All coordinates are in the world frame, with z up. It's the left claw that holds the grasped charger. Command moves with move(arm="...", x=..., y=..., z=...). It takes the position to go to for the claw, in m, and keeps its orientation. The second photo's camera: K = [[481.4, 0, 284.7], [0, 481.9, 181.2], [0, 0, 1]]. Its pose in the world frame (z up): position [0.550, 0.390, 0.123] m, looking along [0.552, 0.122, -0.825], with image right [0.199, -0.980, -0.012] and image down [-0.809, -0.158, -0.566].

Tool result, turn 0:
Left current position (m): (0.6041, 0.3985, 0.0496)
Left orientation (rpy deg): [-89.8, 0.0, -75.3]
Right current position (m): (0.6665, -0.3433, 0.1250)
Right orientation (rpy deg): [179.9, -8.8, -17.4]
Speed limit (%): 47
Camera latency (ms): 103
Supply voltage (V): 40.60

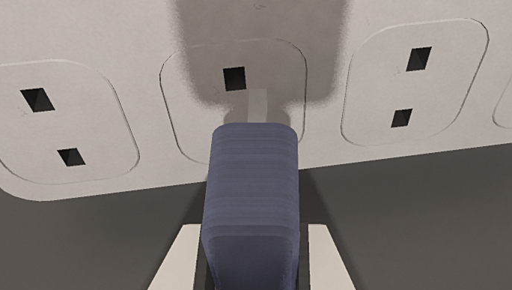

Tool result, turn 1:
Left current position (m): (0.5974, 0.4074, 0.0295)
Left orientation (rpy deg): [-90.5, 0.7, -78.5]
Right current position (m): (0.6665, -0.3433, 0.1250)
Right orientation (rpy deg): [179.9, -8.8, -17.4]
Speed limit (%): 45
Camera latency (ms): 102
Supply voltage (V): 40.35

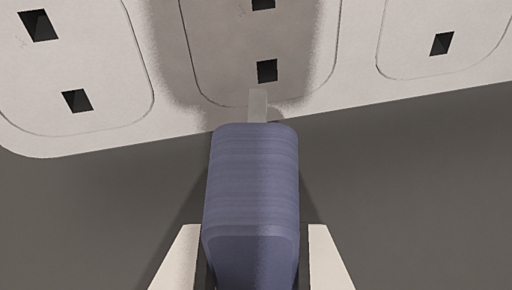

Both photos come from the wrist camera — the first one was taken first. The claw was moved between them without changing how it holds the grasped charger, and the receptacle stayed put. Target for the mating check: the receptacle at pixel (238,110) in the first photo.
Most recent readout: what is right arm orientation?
[179.9, -8.8, -17.4]
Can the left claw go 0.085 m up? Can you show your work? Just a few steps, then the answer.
Now at (0.5974, 0.4074, 0.0295)
Move by (0.0000, 0.0000, 0.0850)
x: 0.5974 + 0.0000 = 0.5974
y: 0.4074 + 0.0000 = 0.4074
z: 0.0295 + 0.0850 = 0.1145
Final answer: move(arm="left", x=0.5974, y=0.4074, z=0.1145)
